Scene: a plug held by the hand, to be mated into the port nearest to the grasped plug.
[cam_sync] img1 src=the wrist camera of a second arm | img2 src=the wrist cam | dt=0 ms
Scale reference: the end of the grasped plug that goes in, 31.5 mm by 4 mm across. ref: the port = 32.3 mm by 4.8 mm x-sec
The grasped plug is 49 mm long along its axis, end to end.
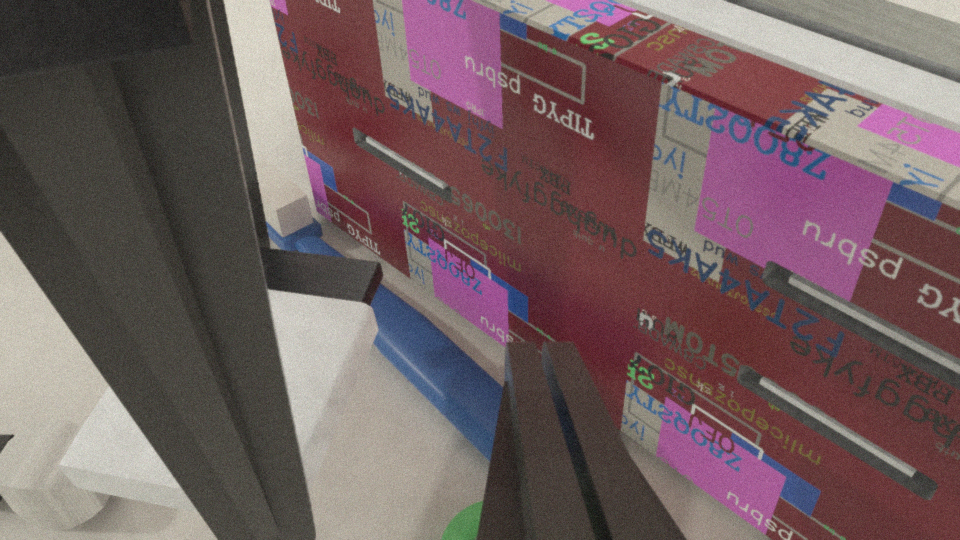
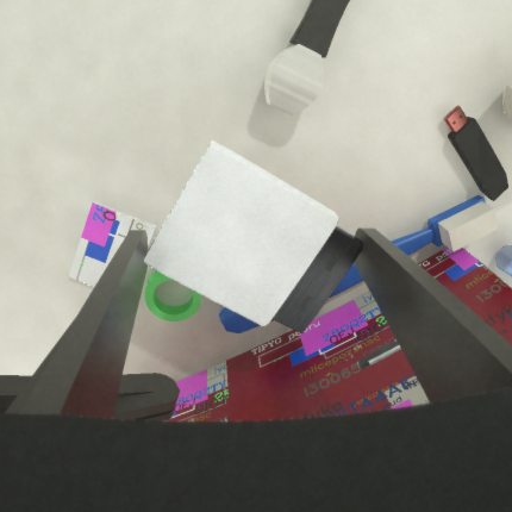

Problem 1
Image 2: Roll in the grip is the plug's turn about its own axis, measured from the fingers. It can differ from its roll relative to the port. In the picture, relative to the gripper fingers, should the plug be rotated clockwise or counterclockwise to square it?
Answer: It should be rotated counterclockwise.
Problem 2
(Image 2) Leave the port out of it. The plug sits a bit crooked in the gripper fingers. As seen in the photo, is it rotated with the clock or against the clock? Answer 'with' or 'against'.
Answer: with
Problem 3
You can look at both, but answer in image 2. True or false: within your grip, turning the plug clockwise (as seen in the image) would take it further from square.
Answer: True
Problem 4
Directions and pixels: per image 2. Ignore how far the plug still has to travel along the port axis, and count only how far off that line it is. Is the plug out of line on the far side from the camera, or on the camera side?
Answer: On the camera side, 4.4 mm.
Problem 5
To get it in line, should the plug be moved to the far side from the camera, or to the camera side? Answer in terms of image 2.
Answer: To the far side from the camera, 4.4 mm.
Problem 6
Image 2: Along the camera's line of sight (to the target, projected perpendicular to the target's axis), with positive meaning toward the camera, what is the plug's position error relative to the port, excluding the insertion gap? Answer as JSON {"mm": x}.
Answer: {"mm": 4.4}
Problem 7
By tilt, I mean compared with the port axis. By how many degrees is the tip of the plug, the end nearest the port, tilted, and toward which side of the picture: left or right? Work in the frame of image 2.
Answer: 31° to the right
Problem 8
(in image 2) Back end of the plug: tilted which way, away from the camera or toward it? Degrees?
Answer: Away from the camera, 2°
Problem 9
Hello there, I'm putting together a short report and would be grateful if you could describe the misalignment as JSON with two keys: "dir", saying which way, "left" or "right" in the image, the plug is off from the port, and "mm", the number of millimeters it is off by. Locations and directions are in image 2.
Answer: {"dir": "left", "mm": 12.6}
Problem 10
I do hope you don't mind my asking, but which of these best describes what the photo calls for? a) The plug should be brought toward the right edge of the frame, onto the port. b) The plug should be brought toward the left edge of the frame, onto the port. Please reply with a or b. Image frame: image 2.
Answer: a
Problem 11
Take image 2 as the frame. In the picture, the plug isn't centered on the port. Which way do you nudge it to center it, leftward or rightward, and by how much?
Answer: Rightward, 12.6 mm
